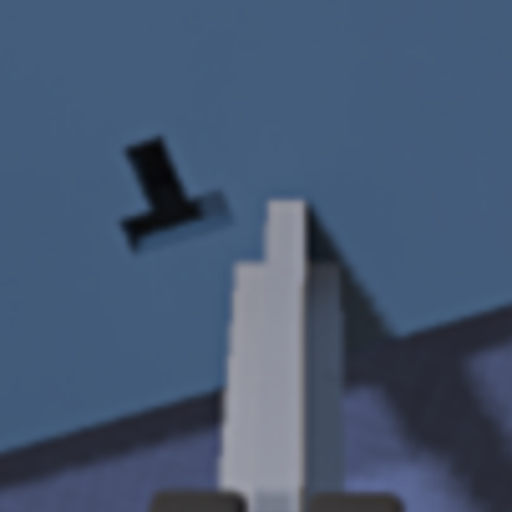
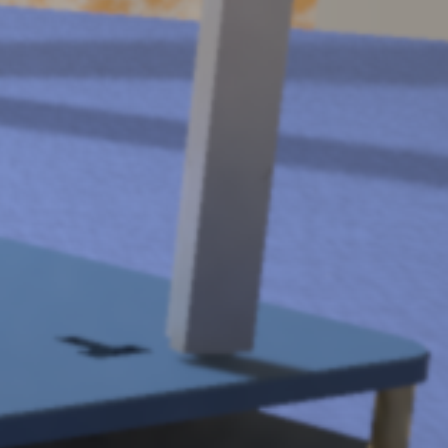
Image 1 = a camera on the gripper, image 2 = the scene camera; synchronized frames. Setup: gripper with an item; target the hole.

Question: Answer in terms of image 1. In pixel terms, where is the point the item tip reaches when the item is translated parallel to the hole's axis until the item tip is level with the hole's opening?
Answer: [288, 242]
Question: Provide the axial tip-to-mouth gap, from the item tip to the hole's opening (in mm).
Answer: 1.2 mm
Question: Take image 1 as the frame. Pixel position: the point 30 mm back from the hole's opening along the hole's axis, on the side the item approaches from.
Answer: [136, 352]
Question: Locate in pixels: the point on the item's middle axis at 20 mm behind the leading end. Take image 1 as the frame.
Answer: [284, 354]
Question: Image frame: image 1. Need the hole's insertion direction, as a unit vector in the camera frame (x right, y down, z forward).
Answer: [-0.07, -0.61, 0.79]
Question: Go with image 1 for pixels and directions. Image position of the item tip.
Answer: [287, 247]
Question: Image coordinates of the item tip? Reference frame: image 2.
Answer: [197, 344]
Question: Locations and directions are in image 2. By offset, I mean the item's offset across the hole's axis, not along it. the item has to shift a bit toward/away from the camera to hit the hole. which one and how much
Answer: toward, 1.5 mm
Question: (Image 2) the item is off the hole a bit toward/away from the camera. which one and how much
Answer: away, 1.5 mm
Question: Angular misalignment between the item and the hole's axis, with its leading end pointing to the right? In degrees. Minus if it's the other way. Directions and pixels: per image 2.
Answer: 0
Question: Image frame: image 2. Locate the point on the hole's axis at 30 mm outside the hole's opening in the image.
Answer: [119, 94]
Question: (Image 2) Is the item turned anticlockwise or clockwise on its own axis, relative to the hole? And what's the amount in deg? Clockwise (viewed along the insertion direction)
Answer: Clockwise, 18 degrees
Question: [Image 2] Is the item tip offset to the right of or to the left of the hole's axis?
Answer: Right
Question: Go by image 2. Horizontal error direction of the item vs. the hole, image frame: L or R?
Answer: R
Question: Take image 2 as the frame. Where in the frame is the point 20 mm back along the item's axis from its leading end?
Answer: [216, 177]
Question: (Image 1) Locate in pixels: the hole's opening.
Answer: [164, 192]
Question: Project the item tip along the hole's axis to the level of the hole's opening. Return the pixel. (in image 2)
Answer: [196, 353]
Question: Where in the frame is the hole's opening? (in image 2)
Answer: [95, 346]
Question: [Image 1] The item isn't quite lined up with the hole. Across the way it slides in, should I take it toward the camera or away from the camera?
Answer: toward
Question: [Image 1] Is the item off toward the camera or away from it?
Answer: away
